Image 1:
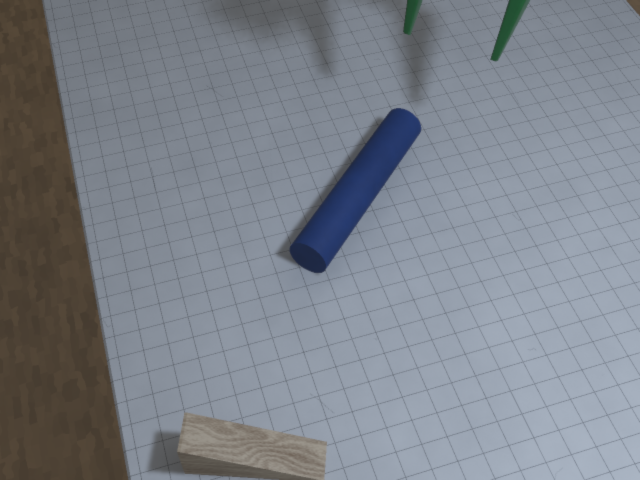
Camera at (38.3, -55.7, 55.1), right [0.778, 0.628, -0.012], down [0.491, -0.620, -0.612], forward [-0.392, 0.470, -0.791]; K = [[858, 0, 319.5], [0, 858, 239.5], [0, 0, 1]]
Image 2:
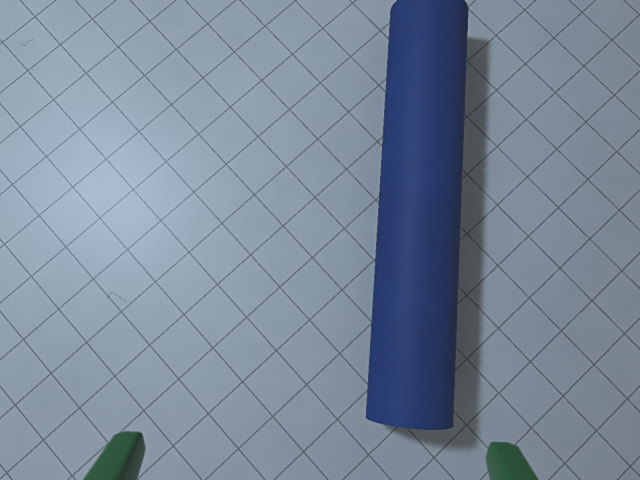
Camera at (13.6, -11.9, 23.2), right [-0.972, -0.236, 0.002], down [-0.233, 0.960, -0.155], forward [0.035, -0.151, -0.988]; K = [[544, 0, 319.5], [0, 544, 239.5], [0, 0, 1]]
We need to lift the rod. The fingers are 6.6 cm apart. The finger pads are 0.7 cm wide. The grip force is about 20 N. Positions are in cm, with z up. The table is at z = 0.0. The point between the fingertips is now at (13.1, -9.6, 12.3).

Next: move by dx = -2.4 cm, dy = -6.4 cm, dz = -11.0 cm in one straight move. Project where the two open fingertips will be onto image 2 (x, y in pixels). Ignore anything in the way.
(330, 240) and (492, 244)

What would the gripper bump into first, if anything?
Nothing
